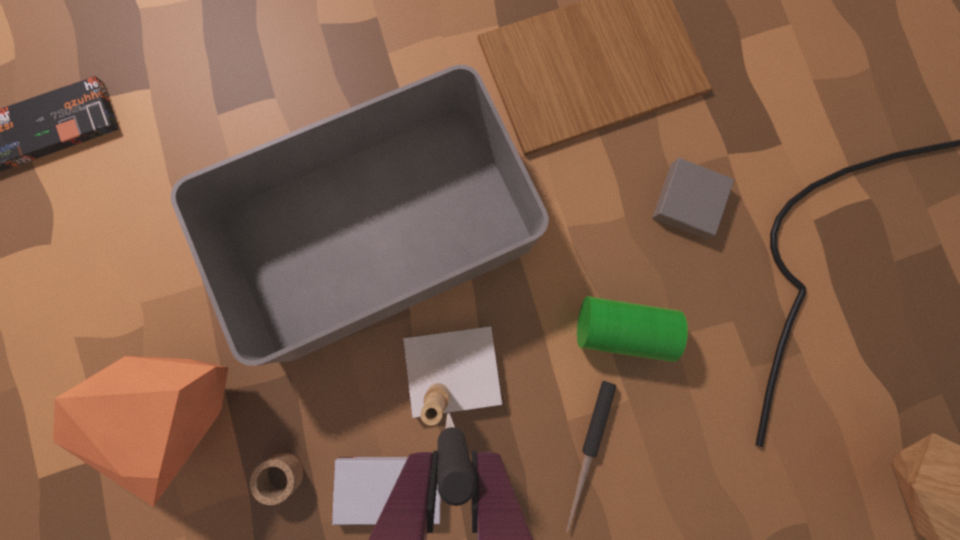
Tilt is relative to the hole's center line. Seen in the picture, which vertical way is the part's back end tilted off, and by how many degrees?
Down, 2°

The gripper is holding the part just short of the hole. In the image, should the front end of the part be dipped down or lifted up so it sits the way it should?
down

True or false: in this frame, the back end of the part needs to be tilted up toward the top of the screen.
True

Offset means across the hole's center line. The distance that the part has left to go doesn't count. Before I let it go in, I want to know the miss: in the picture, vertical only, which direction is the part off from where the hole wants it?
Up

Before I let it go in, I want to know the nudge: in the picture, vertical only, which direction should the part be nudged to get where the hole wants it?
Down

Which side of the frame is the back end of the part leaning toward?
Right

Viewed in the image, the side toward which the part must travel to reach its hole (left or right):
Left

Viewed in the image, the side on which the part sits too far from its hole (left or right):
Right

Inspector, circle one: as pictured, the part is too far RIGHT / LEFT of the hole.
Right
